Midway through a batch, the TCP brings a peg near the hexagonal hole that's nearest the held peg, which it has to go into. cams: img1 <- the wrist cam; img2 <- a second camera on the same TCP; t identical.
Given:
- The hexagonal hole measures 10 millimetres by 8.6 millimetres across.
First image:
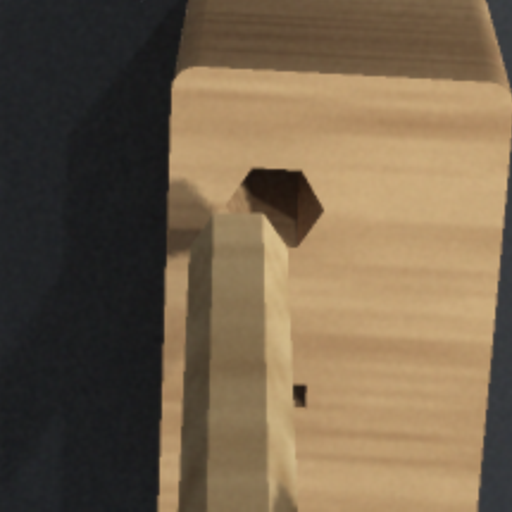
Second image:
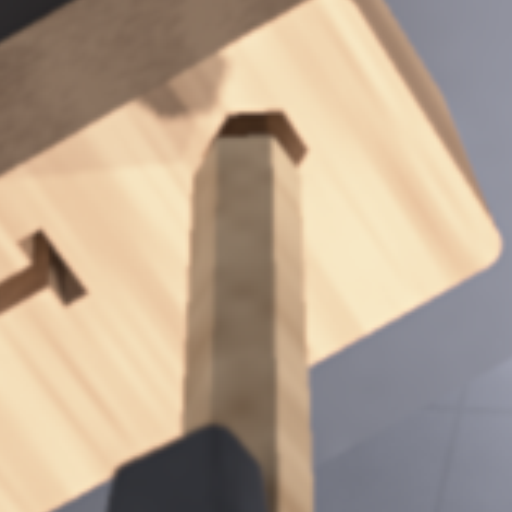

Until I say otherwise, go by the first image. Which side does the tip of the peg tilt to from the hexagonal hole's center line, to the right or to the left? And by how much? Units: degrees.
Left, 3°

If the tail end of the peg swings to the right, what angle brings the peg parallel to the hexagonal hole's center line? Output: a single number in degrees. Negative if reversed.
-3

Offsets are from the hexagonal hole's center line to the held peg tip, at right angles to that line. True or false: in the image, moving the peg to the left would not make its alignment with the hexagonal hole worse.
False

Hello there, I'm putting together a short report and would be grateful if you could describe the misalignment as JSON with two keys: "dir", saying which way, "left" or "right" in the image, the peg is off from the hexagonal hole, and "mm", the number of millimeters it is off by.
{"dir": "left", "mm": 3.4}

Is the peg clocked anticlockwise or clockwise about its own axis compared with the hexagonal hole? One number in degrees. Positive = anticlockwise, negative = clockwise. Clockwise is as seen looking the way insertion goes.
+2

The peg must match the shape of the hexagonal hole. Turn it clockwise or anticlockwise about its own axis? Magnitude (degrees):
Clockwise, 2°

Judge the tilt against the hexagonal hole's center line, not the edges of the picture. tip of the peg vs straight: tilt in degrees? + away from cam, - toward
-9°

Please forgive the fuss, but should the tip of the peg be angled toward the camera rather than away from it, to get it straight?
No

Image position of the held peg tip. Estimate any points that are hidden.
(238, 244)

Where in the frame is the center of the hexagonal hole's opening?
(275, 207)

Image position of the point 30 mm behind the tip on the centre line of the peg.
(237, 493)

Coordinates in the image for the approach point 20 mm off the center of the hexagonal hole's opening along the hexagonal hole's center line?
(270, 321)

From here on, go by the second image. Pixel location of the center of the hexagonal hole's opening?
(255, 153)

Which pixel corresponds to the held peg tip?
(246, 171)

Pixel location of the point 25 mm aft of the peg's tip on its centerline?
(245, 394)

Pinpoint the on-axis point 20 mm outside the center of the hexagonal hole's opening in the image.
(282, 289)

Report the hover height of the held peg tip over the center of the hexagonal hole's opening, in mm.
7.5 mm

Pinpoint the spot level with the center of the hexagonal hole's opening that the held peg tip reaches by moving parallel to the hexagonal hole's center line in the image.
(237, 125)

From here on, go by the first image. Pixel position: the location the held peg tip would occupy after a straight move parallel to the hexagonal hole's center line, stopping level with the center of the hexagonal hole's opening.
(241, 205)
